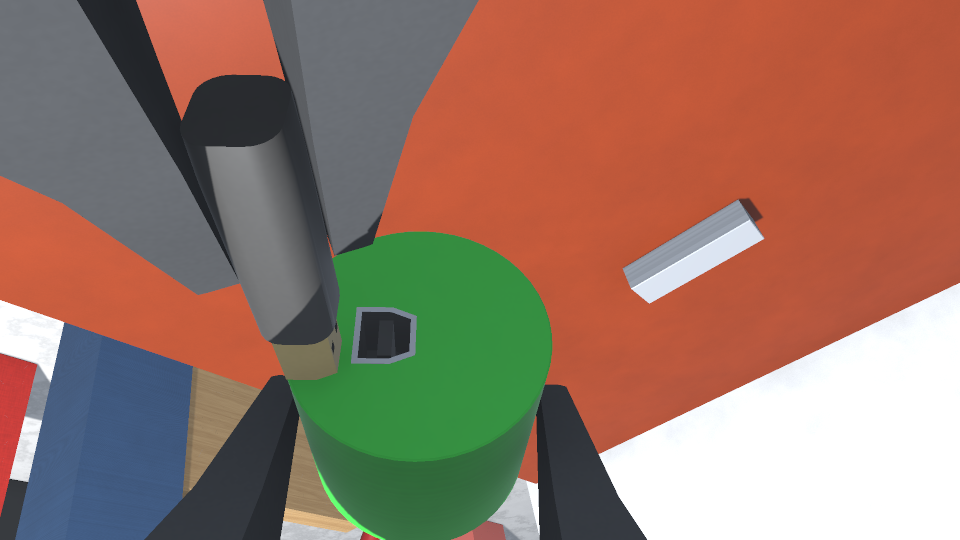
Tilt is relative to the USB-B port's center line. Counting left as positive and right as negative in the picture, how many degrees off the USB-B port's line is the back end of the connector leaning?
2°
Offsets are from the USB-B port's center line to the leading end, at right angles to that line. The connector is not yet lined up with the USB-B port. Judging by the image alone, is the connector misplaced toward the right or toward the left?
Toward the left
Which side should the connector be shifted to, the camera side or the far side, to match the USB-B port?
The far side, 1.9 mm.
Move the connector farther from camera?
Yes
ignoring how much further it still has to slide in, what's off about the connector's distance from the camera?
it's too close
